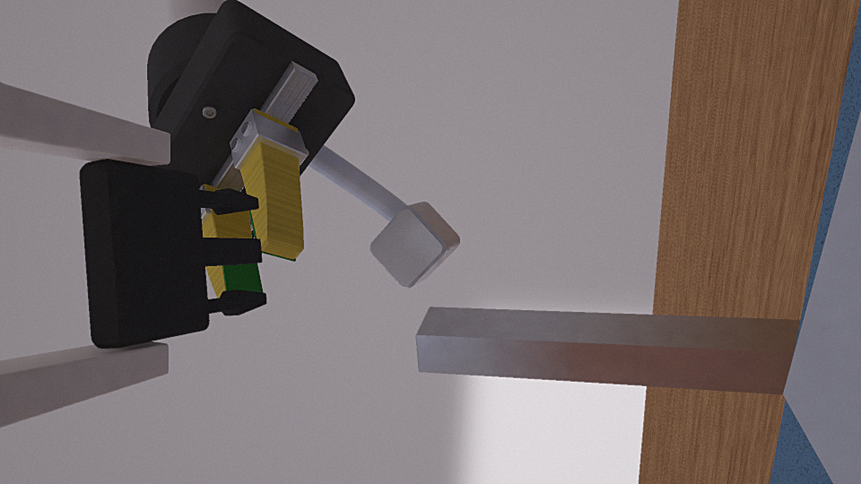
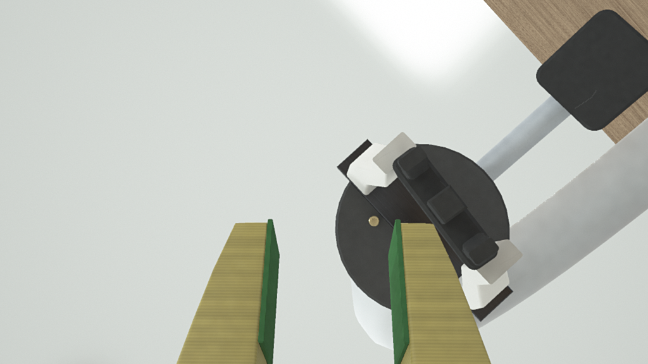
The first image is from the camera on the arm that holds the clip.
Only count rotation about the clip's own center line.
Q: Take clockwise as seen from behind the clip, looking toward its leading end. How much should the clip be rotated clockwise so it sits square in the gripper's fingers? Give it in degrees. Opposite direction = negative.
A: +6
